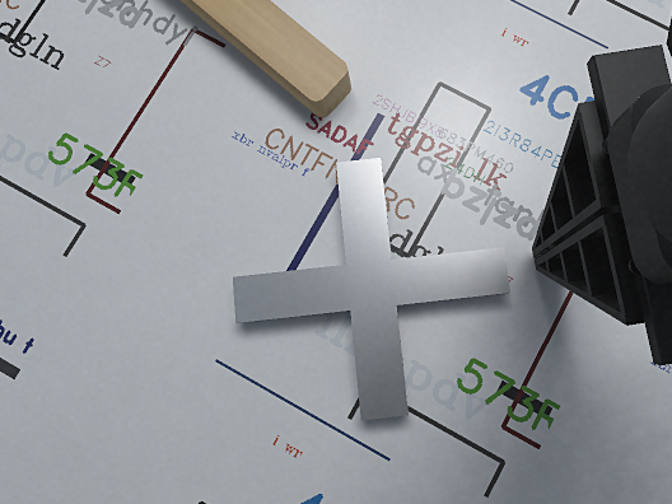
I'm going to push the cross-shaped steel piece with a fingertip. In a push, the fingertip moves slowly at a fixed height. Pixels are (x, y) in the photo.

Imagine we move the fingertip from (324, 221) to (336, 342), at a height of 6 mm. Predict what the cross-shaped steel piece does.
It slides, and turns counterclockwise by about 30° (seen from above).

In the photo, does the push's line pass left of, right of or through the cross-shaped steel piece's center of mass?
Left of it

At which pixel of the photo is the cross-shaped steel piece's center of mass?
(371, 285)

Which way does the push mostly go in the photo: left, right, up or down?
down
